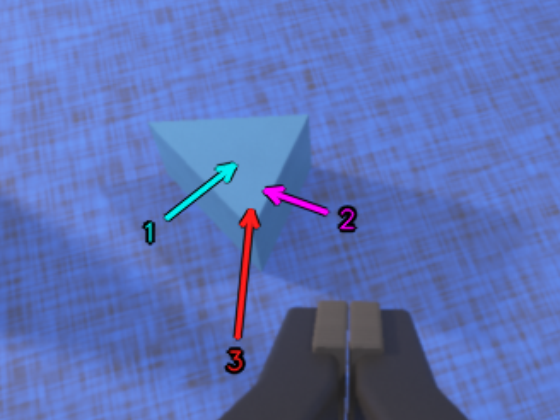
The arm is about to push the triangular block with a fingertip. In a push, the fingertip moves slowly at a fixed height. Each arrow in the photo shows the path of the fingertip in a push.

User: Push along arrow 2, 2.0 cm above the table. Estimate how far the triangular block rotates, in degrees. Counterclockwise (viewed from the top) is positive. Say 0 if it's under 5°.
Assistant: 0
